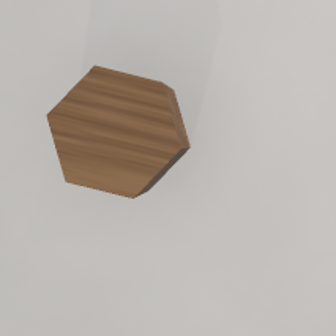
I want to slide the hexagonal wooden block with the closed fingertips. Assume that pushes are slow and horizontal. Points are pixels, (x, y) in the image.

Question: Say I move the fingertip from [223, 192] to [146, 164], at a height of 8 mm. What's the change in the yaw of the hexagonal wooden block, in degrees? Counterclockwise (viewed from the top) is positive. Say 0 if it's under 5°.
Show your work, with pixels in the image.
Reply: In the image, it goes mostly left.
The center of mass is at [123, 132]. Projected to the push's height, it's at [129, 132].
The push's line passes below the center of mass.
Pushing left, below the center of mass, turns it clockwise.
Answer: -22
